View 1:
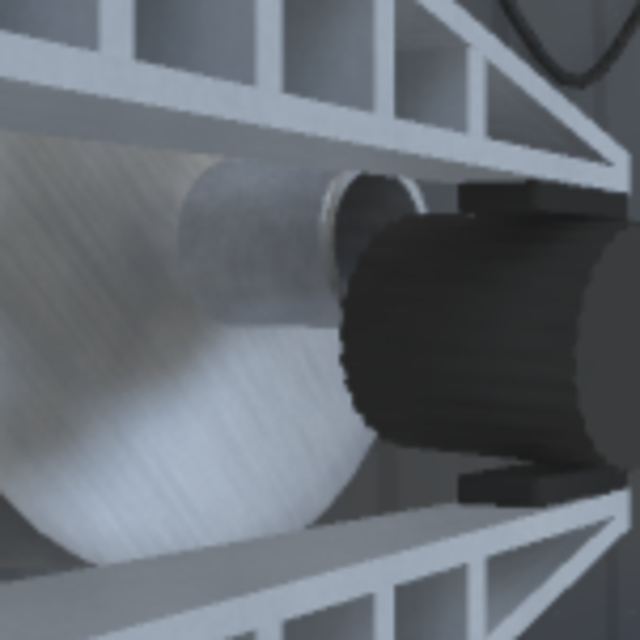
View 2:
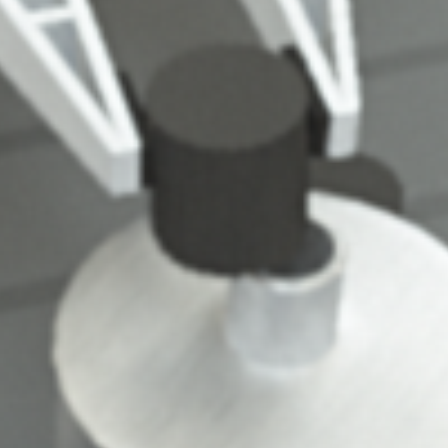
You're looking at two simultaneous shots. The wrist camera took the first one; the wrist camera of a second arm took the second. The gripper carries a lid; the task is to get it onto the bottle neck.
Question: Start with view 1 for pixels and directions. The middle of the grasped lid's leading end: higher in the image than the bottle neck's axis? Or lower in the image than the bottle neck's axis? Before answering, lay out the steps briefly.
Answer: Leading end at [416, 329], bottle neck at [380, 240]
Gap along the axis ≈ 5.1 mm
Pushed straight on, it lands at [371, 329]
Its miss has a component of 89.3 px down in the image
Scale that way ≈ 10.71 px/mm
Offset = 89.3 / 10.71 = 8.3 mm
=> lower
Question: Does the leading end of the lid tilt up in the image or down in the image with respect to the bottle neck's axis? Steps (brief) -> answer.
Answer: Leading end at [416, 329]
20 mm back along its center line: [605, 343]
If it were straight, that would be at [607, 330]
The difference has a component of 12.8 px down in the image
At about 11.47 px/mm, that's 12.8 / 11.47 = 1.1 mm
Its rear end leans asin(1.1 / 20) = 3° that way, so its leading end points up in the image
=> up
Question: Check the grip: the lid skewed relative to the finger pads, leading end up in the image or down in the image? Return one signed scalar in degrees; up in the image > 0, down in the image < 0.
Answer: 3
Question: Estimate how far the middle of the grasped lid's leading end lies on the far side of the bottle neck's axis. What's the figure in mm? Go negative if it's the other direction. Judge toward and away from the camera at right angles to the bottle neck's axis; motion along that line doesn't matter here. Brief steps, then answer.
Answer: View 1: leading end at [416, 329], bottle neck at [380, 240]
View 2: leading end at [229, 223], bottle neck at [288, 245]
Let g be the gap along the axis, d the offset away from view 1's camera, and s the offset downward in view 1
s ≈ 8.3 mm
In view 1 it looks 3.0 mm out along the axis: 0.8 g + 0.61 d - 0.02 s = 3.0
In view 2 it looks 2.3 mm out along the axis: 0.72 g - 0.64 d - 0.27 s = 2.3
Solving: g = 5.0 mm, d = -1.4 mm
=> -1.4
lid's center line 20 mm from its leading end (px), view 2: [227, 114]
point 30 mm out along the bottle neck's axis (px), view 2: [302, 81]
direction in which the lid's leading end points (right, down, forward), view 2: [0.09, 0.73, 0.68]
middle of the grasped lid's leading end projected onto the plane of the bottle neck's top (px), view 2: [227, 249]
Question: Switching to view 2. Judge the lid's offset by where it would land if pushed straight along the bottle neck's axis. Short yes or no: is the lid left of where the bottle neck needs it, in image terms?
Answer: Yes
